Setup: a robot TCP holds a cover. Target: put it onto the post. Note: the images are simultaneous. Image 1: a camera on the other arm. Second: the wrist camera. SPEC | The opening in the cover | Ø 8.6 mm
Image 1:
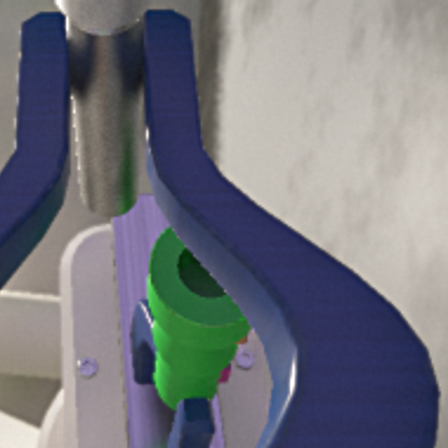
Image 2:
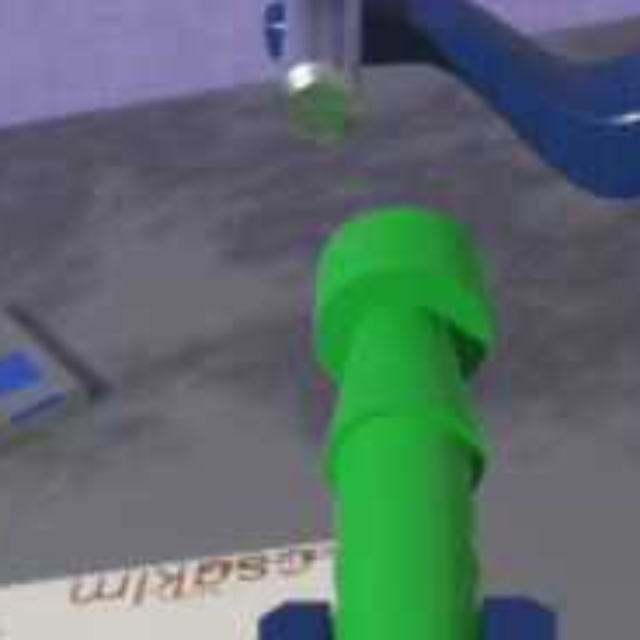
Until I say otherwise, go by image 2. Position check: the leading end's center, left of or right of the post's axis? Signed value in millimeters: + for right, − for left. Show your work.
Leading end at [400, 278], post at [318, 110]
Gap along the axis ≈ 8.6 mm
Pushed straight on, it lands at [399, 226]
Its miss has a component of 83.4 px right
Scale that way ≈ 10.05 px/mm
Offset = 83.4 / 10.05 = 8.3 mm
Answer: 8.3
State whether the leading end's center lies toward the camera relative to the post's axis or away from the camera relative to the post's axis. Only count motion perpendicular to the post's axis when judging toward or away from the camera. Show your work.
Image 2: leading end at [400, 278], post at [318, 110]
Image 1: leading end at [208, 268], post at [109, 195]
Let g be the gap along the axis, d the offset away from image 2's camera, and s the offset to the right in image 2
s ≈ 8.3 mm
In image 2 it looks 14.8 mm out along the axis: 0.5 g + 0.86 d - 0.06 s = 14.8
In image 1 it looks 13.5 mm across the axis (right is positive): 1.0 d + 0.1 s = 13.5
Solving: g = 8.8 mm, d = 12.7 mm
Answer: away
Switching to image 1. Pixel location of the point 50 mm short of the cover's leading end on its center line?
[186, 378]
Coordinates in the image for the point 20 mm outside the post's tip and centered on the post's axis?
[111, 256]
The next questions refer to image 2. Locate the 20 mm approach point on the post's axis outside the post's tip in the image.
[310, 238]
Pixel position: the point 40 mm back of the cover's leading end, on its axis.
[406, 596]
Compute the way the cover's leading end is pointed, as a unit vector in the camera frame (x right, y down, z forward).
[0.01, -0.80, 0.60]
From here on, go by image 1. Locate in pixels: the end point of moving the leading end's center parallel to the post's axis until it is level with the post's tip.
[213, 241]
